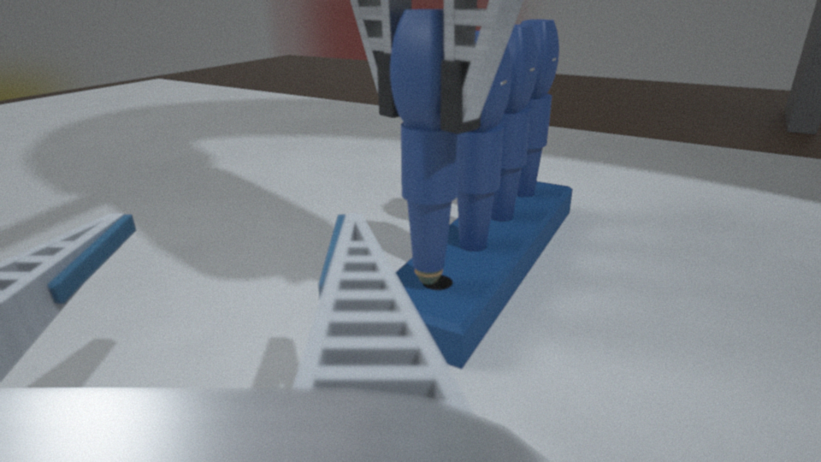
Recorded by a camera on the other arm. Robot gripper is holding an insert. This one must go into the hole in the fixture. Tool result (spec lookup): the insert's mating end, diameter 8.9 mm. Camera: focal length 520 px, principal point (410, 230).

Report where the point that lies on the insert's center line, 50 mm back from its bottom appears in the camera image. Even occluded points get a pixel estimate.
(430, 123)
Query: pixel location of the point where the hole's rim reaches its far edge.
(437, 274)
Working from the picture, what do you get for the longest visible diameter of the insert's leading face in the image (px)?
17 px
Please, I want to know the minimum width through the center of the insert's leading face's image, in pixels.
8 px
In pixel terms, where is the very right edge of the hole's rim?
(453, 282)
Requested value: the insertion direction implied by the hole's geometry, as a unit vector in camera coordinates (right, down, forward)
[0.01, 0.90, 0.43]
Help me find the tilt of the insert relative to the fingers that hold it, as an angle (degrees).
1.4°
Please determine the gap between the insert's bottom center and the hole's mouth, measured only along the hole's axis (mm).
2.7 mm
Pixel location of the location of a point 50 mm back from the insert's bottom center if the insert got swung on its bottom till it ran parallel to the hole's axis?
(428, 124)
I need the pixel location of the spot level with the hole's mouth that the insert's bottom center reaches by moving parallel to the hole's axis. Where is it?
(428, 287)
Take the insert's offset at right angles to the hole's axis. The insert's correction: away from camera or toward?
Away from the camera.
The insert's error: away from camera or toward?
Toward the camera.
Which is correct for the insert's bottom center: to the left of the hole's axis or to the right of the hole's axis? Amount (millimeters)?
left, 2.9 mm
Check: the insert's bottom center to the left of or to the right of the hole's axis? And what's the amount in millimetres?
left, 2.9 mm
